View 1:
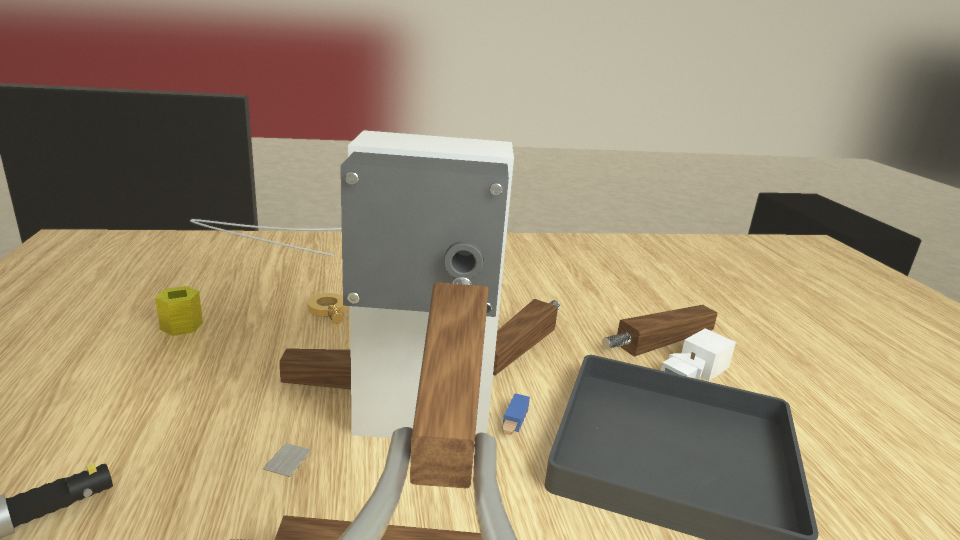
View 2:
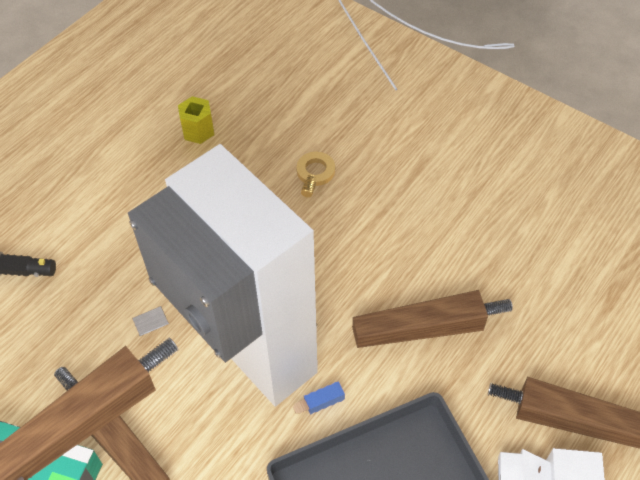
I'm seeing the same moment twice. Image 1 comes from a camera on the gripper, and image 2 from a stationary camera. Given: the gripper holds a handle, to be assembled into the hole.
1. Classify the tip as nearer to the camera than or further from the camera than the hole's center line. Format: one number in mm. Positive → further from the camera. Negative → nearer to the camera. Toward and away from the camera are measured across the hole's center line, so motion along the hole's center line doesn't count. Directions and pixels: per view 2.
4.7
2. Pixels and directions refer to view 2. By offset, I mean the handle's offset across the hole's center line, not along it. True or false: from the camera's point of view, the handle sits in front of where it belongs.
False
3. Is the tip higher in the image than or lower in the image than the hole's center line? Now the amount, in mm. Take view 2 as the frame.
2.9 mm lower
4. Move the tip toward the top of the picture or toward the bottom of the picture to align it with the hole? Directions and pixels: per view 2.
Up
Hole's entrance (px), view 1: x=463, y=262
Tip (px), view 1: x=461, y=286
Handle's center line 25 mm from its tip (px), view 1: x=459, y=311
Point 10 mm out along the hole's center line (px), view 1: x=462, y=270
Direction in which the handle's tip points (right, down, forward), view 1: [0.02, -0.40, 0.92]
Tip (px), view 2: x=173, y=343
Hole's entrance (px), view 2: x=194, y=322
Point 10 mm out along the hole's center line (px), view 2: x=179, y=333
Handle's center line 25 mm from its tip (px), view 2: x=137, y=370
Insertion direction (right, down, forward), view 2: [0.75, -0.55, 0.36]
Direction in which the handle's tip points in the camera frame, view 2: [0.75, -0.55, 0.36]
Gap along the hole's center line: 15.6 mm
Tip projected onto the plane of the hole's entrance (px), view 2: x=195, y=327
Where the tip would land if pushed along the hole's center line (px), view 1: x=463, y=272
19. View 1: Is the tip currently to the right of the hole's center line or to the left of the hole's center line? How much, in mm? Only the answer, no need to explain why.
0.6 mm right
